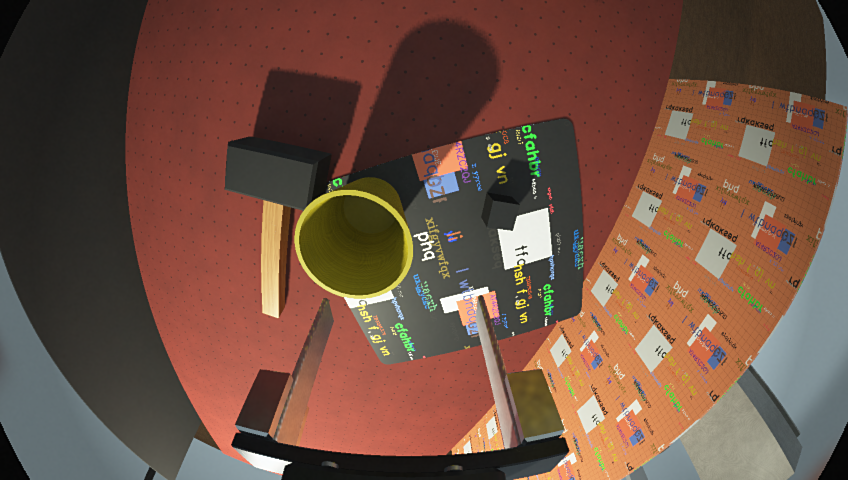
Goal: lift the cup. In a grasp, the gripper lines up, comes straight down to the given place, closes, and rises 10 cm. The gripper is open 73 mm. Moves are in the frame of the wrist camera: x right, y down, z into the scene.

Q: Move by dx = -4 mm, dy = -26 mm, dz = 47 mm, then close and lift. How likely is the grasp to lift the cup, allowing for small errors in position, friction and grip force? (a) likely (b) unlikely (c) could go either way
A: b
